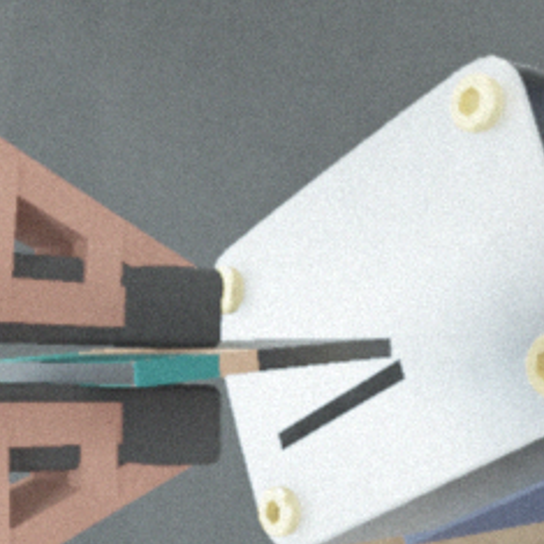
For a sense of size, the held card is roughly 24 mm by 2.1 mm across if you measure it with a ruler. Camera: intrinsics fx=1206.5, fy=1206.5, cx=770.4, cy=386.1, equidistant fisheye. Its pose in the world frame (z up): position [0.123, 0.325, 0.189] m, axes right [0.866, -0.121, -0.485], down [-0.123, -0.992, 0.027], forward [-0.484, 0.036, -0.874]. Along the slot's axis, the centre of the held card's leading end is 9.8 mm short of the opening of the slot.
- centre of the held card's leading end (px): [309, 347]
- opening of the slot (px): [337, 407]
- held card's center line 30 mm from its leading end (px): [76, 370]
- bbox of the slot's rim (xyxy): [276, 357, 406, 452]
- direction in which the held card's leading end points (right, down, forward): [0.40, -0.09, 0.91]
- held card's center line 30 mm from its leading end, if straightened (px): [60, 349]
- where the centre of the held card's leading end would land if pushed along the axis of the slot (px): [377, 347]
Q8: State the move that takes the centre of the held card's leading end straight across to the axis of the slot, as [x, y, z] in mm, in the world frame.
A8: [-7.9, -5.8, 0.0]
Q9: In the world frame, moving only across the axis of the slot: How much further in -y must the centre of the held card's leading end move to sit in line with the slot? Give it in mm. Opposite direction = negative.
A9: 5.8
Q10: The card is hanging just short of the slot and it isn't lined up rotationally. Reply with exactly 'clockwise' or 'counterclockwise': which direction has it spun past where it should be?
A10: clockwise
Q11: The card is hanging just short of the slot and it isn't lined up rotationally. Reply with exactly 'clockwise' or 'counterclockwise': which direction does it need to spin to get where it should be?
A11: counterclockwise
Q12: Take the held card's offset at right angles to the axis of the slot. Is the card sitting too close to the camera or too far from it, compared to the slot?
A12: Too close
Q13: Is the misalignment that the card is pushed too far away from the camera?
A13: No
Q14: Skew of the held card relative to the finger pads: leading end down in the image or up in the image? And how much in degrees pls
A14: up, 5°
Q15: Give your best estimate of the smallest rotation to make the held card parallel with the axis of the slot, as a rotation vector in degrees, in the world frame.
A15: [-4, -5, 0]
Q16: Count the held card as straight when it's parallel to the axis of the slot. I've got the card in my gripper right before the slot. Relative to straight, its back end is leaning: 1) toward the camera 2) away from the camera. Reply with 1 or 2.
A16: 1
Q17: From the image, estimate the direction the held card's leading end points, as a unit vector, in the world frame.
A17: [-0.08, 0.07, -0.99]
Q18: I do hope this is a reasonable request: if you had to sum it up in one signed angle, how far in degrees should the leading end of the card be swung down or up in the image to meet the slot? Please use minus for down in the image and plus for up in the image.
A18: -4°
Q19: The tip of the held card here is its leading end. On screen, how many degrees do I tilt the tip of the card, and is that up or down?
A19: 4°, down
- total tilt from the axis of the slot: 6°
